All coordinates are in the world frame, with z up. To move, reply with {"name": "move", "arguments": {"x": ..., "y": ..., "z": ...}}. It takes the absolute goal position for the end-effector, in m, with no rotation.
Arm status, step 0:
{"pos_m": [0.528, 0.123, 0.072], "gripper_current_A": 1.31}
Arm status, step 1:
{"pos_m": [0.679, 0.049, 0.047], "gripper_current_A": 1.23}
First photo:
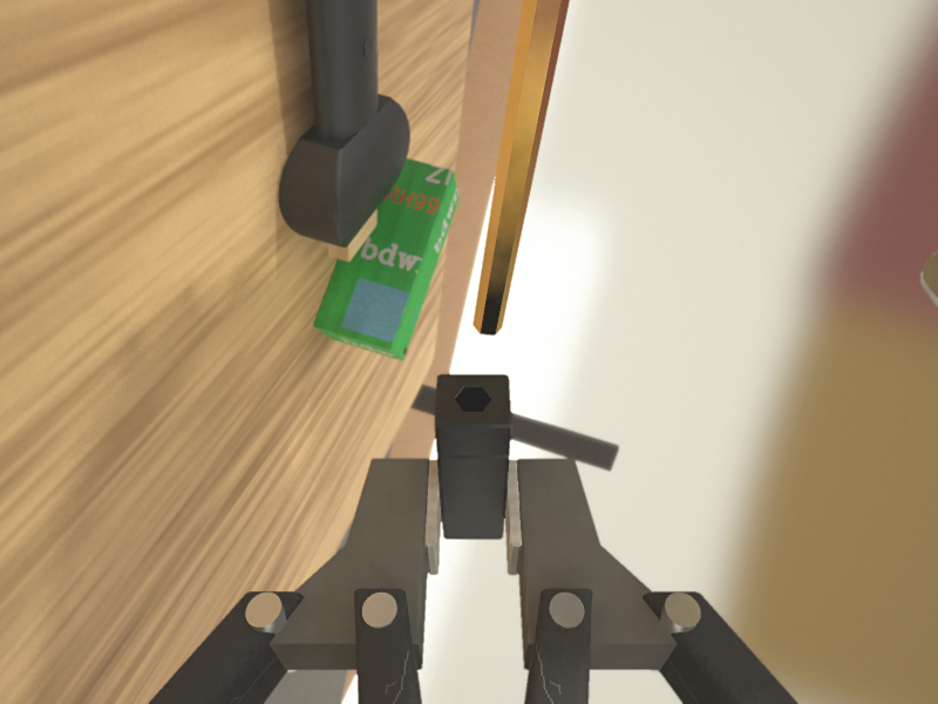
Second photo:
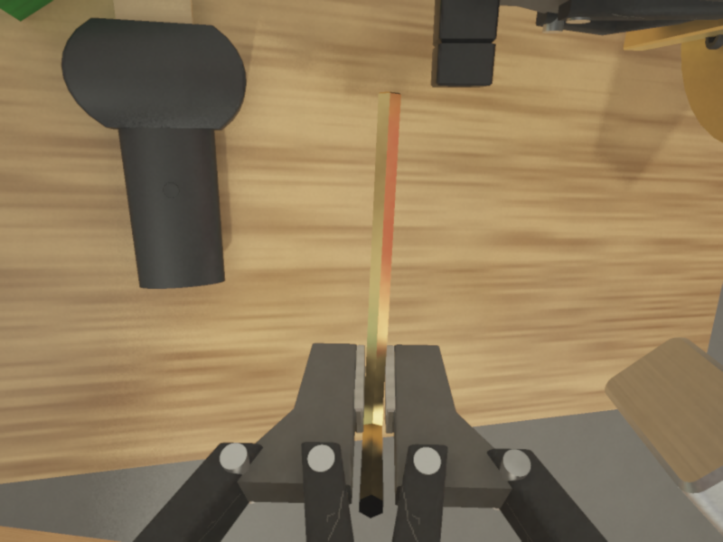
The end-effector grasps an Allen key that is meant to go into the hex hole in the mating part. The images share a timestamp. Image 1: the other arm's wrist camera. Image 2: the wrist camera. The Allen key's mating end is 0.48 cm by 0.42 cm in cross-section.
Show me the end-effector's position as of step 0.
[0.528, 0.123, 0.072]

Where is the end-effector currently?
[0.679, 0.049, 0.047]
